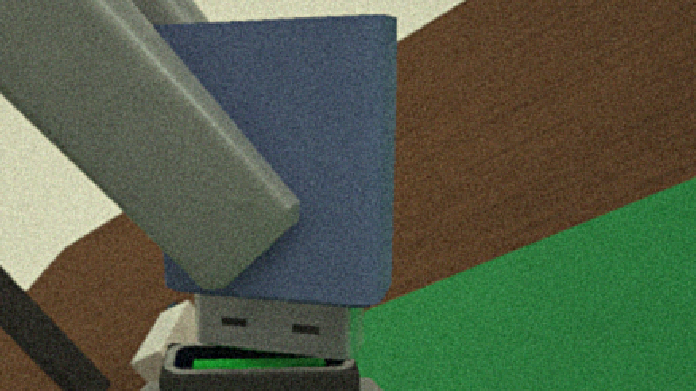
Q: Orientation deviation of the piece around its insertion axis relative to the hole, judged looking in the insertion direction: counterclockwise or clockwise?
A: clockwise
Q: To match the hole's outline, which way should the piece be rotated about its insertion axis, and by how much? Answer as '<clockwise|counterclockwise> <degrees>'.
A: counterclockwise 20
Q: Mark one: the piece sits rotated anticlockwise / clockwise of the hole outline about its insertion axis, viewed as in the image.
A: clockwise
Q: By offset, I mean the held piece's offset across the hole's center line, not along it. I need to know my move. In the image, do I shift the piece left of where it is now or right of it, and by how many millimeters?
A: Left of it, 2.5 mm
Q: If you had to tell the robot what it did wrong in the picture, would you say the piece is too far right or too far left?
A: I'd say it's too far right.
